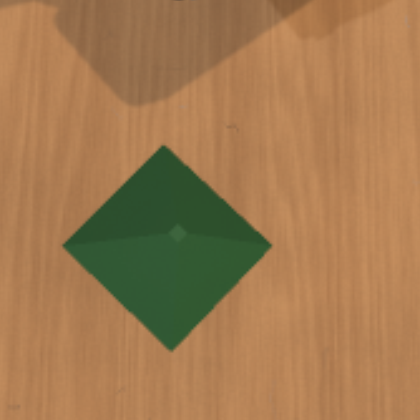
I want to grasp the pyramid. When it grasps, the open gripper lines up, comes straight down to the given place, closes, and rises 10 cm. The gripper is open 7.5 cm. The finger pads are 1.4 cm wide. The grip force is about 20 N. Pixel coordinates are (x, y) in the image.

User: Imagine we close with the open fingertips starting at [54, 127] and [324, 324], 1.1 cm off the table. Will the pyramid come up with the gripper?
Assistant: No.
